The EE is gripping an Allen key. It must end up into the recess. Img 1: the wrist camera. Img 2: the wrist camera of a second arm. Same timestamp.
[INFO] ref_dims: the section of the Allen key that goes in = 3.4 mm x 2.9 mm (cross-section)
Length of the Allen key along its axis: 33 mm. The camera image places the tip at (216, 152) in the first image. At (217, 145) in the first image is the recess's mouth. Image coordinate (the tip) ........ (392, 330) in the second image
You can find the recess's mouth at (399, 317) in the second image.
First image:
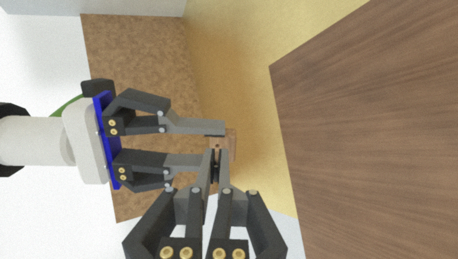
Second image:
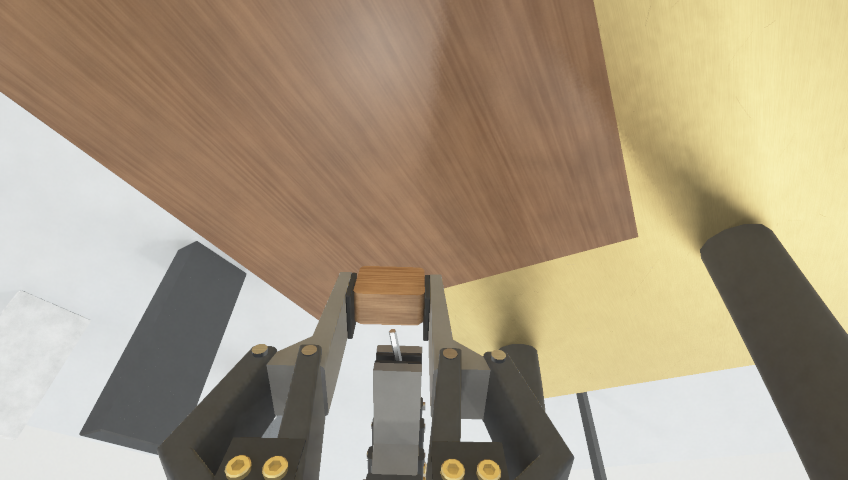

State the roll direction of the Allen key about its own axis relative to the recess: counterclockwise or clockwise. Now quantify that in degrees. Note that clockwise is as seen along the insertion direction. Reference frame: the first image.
Hard to tell from this view: probably between 36° clockwise and 16° counterclockwise. I'd look again from closer, or from another side.
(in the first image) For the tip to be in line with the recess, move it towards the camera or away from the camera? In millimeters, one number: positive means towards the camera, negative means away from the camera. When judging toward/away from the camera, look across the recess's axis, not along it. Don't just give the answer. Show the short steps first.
The first image: tip at (216, 152), recess at (217, 145)
The second image: tip at (392, 330), recess at (399, 317)
Let g be the gap along the axis, d the offset away from the first image's camera, and s the offset to the right in the first image
s ≈ 0.3 mm
In the first image it looks 5.9 mm out along the axis: 0.5 g + 0.86 d = 5.9
In the second image it looks 5.6 mm out along the axis: 0.83 g + 0.03 d - 0.56 s = 5.6
Solving: g = 6.8 mm, d = 2.9 mm
Answer: +2.9
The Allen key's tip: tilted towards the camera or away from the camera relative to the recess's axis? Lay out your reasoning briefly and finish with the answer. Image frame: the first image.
Tip at (216, 152)
30 mm back along its center line: (216, 167)
If it were straight, that would be at (214, 173)
The difference has a component of 5.7 px towards the camera
At about 1.08 px/mm, that's 5.7 / 1.08 = 5.3 mm
Its rear end leans asin(5.3 / 30) = 10° that way, so its tip points away from the camera
Answer: Away
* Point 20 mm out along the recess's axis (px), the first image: (215, 158)
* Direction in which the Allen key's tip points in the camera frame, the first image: [-0.03, -0.28, 0.96]
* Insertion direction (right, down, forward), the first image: [0.02, -0.43, 0.90]
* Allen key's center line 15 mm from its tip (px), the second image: (397, 357)
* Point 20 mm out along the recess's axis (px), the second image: (398, 355)
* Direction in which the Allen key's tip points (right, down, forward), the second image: [-0.13, -0.89, -0.43]
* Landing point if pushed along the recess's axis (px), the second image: (392, 317)
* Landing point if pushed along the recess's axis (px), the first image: (217, 148)
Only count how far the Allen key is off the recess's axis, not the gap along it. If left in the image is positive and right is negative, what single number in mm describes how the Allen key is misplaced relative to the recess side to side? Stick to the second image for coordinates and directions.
+2.9 mm
